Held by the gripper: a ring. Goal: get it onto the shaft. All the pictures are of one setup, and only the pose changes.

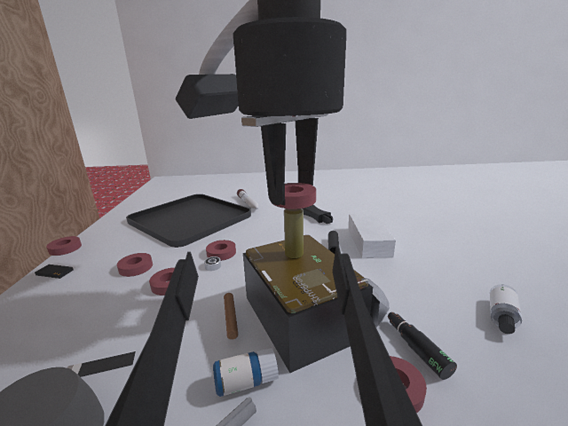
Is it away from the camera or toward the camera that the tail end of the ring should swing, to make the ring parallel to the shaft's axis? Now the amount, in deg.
0°
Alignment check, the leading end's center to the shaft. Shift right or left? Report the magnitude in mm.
0.0 mm
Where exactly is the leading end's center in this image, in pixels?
(293, 200)
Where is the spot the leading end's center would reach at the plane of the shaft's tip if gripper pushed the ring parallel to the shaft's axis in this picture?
(293, 208)

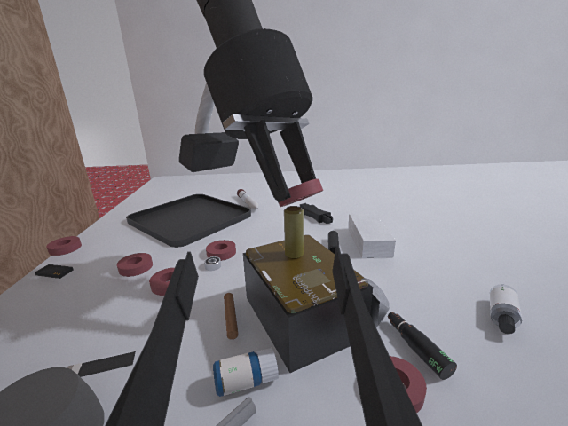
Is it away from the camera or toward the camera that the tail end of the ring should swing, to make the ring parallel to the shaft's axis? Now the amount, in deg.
Toward, 23°
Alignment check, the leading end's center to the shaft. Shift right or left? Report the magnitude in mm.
Left, 7.1 mm
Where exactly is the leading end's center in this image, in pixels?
(301, 199)
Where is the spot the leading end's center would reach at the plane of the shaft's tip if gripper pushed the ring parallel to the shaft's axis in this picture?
(301, 210)

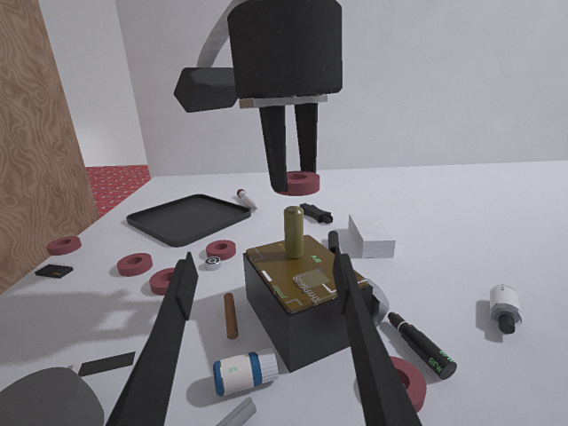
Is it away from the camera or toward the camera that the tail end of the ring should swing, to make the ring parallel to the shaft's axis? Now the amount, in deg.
0°
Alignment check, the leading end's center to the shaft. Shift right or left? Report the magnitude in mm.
Left, 2.7 mm
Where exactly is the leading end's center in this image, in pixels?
(296, 188)
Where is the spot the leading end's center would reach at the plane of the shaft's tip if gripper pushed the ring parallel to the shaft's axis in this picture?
(296, 209)

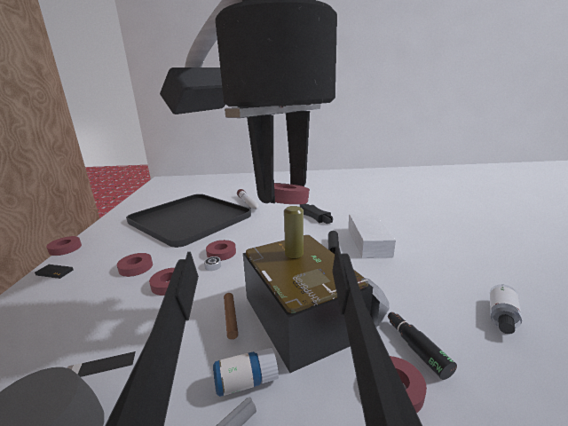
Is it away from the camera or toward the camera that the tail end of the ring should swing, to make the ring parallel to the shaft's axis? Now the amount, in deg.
Toward, 9°
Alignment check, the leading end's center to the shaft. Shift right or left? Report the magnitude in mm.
Right, 7.9 mm
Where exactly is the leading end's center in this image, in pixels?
(284, 199)
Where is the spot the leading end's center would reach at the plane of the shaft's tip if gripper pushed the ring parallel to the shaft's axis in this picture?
(284, 214)

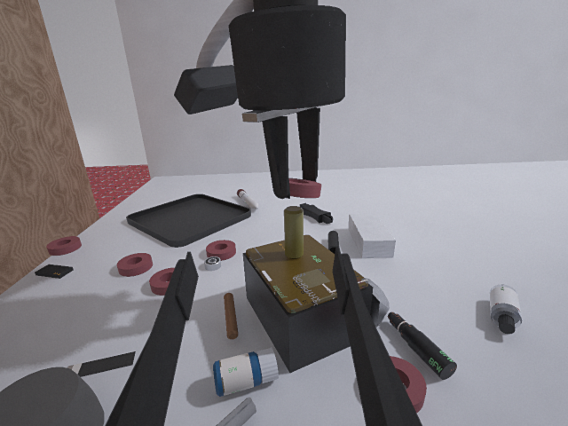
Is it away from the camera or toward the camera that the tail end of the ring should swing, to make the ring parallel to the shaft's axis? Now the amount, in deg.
Toward, 9°
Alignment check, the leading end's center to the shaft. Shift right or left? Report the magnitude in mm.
Left, 3.5 mm
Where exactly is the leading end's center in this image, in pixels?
(297, 193)
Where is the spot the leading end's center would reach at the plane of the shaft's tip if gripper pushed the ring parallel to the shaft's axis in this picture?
(297, 208)
